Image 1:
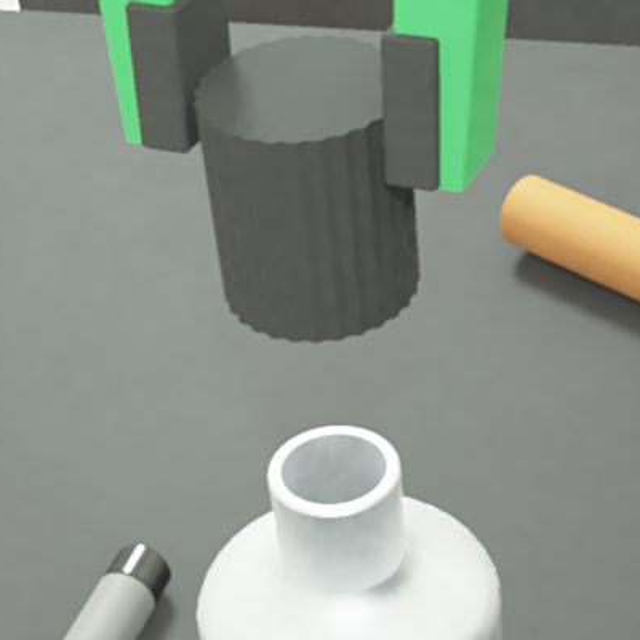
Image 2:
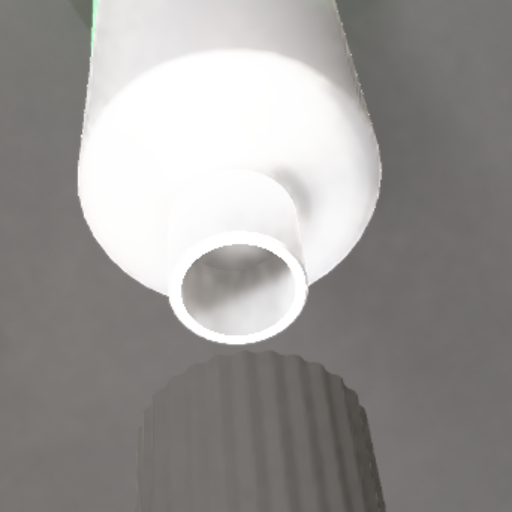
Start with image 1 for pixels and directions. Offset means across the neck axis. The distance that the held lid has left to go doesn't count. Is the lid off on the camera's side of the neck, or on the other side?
the other side

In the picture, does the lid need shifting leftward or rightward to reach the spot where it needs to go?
It needs shifting leftward.

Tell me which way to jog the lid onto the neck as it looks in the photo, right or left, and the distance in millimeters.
Left, 1.3 millimeters
